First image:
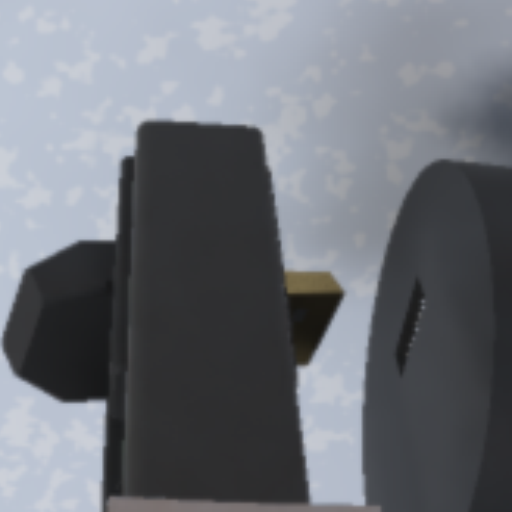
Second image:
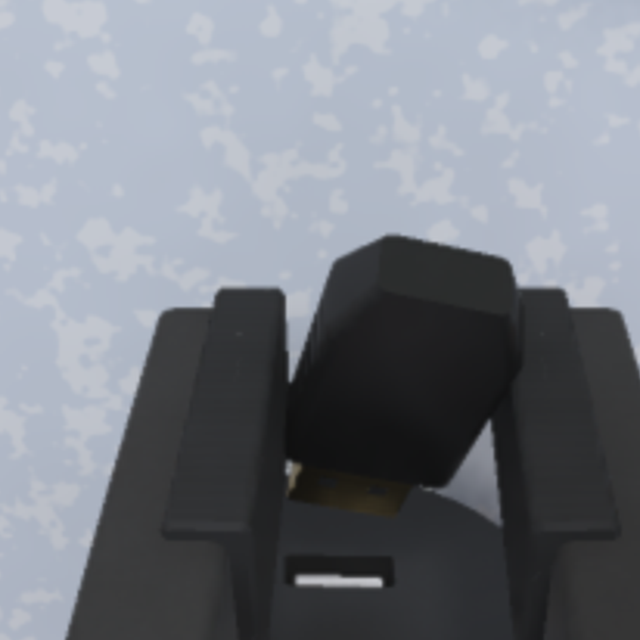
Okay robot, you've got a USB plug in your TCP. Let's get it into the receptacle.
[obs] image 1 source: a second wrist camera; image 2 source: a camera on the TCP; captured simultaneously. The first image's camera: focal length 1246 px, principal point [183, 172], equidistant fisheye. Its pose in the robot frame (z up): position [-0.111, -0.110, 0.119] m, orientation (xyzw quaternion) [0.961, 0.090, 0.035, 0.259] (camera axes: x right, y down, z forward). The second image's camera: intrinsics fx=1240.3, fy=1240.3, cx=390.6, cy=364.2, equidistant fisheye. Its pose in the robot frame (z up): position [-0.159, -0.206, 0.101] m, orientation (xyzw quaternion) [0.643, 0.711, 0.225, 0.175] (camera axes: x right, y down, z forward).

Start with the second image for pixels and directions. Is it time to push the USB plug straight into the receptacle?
Not yet. Tilt the USB plug's rear end 11 degrees left and 24 degrees away from the camera, pivoting on its leading end. Roll it 2 degrees counterclockwise, as seen from its rear end. Then push it straight in.
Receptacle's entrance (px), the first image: [409, 327]
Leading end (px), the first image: [319, 319]
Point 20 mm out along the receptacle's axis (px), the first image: [253, 313]
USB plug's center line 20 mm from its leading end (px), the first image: [181, 321]
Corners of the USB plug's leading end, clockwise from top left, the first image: [330, 269], [347, 293], [309, 367], [293, 343]
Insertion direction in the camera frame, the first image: [0.99, 0.11, 0.09]
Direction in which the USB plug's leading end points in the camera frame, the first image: [0.86, 0.05, 0.51]
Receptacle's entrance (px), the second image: [339, 570]
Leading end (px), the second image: [342, 492]
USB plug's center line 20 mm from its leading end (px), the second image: [387, 398]
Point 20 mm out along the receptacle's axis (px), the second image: [344, 429]
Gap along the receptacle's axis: 11.6 mm
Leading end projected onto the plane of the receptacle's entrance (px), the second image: [339, 570]
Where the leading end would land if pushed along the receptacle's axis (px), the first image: [409, 326]
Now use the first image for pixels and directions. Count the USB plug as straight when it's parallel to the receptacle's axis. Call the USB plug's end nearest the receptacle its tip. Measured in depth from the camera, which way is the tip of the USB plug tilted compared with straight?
Away from the camera
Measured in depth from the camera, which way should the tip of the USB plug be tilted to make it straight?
Toward the camera
